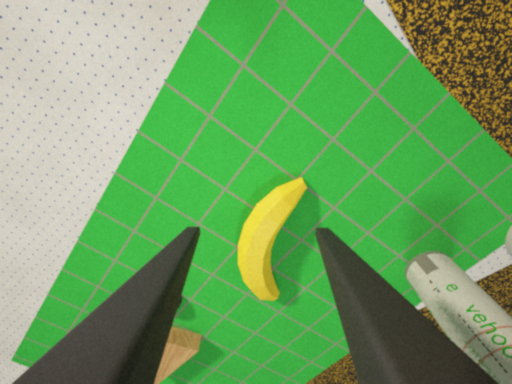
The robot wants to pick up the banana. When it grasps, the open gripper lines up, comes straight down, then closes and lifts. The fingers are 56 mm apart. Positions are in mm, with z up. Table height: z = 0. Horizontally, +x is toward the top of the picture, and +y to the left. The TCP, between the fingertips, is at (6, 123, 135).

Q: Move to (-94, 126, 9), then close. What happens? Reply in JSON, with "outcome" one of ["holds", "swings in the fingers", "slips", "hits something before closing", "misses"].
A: {"outcome": "holds"}

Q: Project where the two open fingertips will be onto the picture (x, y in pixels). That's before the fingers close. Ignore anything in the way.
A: (229, 243) and (280, 243)

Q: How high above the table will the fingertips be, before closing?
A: 9 mm

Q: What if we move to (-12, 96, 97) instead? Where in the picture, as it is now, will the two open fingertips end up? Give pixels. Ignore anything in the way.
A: (256, 221) and (342, 221)

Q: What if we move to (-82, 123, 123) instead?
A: (215, 330) and (298, 331)

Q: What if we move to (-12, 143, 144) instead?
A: (159, 272) and (274, 273)

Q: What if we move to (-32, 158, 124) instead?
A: (149, 274) and (244, 275)
